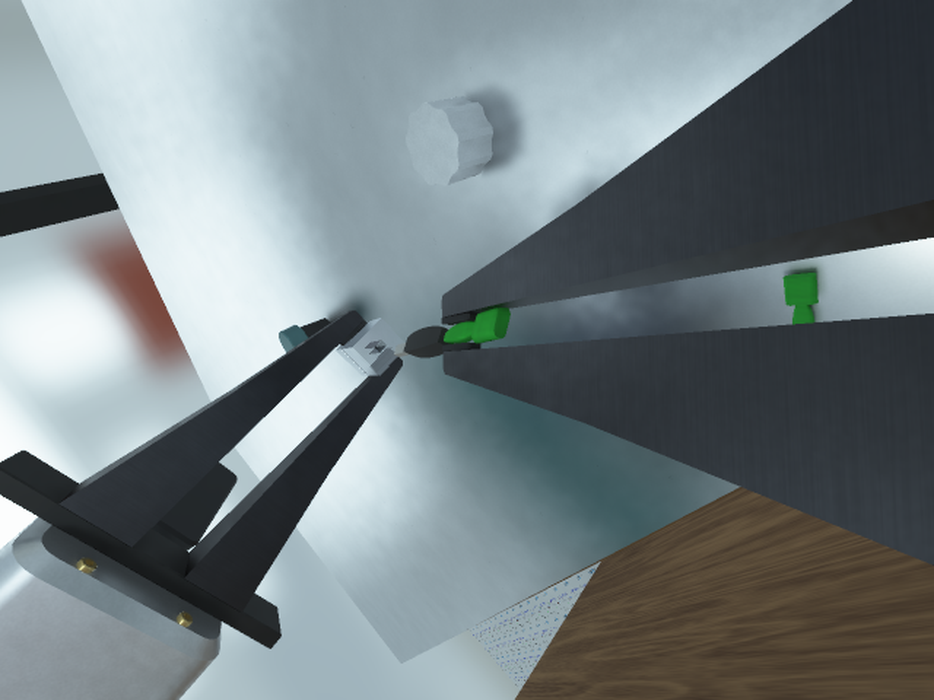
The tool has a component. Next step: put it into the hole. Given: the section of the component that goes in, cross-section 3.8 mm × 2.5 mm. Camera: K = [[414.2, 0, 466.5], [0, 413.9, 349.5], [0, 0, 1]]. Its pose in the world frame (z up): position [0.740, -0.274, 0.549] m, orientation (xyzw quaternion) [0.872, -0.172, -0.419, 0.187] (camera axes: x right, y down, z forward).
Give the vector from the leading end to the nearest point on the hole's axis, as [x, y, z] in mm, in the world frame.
[0.2, 2.6, -0.4]
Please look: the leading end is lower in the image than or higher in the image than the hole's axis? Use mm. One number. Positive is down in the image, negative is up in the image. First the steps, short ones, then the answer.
Leading end at [397, 351], hole at [380, 346]
Gap along the axis ≈ 14.4 mm
Pushed straight in, it lands at [383, 352]
Its miss has a component of 6.4 px down in the image
Scale that way ≈ 2.48 px/mm
Offset = 6.4 / 2.48 = 2.6 mm
Final answer: 2.6
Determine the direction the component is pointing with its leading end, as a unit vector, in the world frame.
[-1.00, -0.01, -0.07]
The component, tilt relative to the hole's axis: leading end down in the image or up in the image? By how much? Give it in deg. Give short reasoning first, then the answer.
Leading end at [397, 351]
50 mm back along its center line: [471, 330]
If it were straight, that would be at [474, 343]
The difference has a component of 13.2 px up in the image
At about 3.65 px/mm, that's 13.2 / 3.65 = 3.6 mm
Its back end leans asin(3.6 / 50) = 4° that way, so its leading end points down in the image
Final answer: down, 4°
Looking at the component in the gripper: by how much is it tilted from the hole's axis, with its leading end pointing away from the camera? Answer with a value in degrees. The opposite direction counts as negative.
0
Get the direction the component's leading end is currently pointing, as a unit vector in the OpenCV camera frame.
[-0.54, 0.12, 0.83]
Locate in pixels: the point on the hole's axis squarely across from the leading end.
[395, 344]
